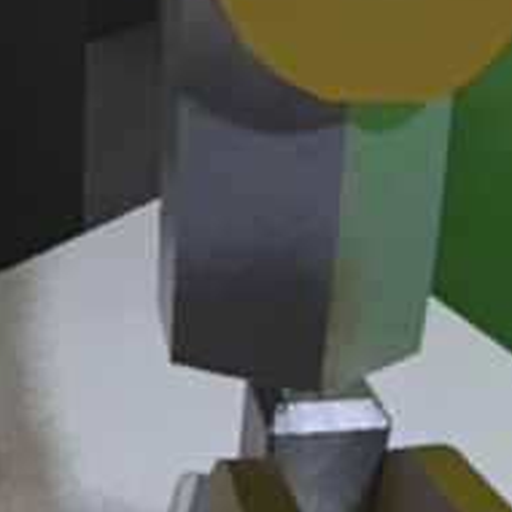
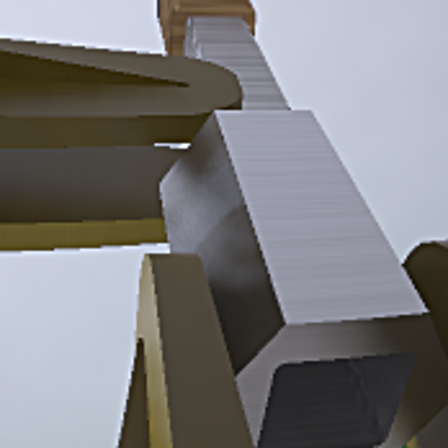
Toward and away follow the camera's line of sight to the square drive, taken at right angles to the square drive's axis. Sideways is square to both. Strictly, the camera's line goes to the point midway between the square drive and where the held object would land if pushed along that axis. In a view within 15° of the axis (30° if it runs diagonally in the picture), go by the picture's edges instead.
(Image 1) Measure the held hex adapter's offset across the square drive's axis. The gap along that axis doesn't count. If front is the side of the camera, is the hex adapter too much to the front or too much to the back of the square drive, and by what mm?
Too much to the front, 5.2 mm.

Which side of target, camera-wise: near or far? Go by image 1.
Near.

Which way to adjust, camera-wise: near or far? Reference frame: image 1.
Far.

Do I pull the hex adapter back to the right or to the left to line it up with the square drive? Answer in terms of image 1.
right
